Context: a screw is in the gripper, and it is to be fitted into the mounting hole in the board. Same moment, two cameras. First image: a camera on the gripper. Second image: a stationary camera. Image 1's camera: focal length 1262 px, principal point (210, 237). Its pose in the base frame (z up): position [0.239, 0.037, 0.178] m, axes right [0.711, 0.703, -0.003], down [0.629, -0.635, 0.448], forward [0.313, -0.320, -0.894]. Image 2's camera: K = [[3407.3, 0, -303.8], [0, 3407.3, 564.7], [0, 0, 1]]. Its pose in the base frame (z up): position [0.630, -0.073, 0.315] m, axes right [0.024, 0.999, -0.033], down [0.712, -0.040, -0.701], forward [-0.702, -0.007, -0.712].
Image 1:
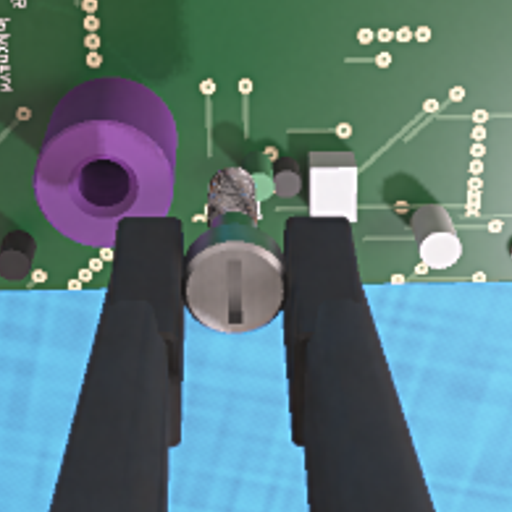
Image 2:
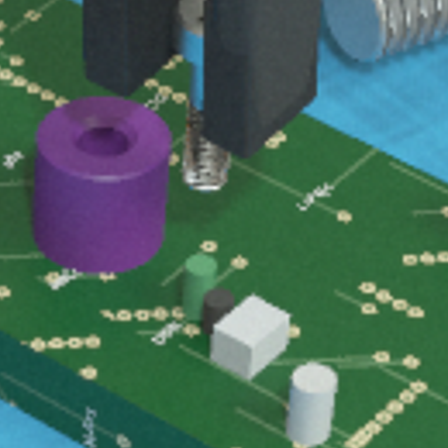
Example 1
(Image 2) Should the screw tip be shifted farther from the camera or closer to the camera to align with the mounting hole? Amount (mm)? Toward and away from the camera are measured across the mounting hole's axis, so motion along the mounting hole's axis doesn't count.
9 mm farther
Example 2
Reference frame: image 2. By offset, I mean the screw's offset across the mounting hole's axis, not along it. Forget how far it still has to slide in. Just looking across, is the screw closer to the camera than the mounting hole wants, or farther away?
closer
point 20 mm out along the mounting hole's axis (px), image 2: (112, 12)
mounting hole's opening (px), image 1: (103, 186)
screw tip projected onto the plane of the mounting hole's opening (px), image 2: (203, 185)
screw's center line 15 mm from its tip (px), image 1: (233, 241)
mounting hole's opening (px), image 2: (103, 135)
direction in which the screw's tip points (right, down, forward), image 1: [0.00, -0.45, 0.89]
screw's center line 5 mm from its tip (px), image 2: (207, 147)
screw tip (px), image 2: (204, 177)
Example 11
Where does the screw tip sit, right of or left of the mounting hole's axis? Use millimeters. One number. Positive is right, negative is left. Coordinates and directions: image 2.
13
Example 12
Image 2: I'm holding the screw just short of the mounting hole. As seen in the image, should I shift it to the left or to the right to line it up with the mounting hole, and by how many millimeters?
To the left, 13 mm
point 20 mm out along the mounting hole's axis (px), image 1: (89, 260)
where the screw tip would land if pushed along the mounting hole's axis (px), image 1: (231, 183)
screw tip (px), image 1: (231, 187)
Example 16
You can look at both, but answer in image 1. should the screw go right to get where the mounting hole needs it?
no
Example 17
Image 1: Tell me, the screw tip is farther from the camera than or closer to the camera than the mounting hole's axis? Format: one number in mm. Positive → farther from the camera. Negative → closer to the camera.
-2
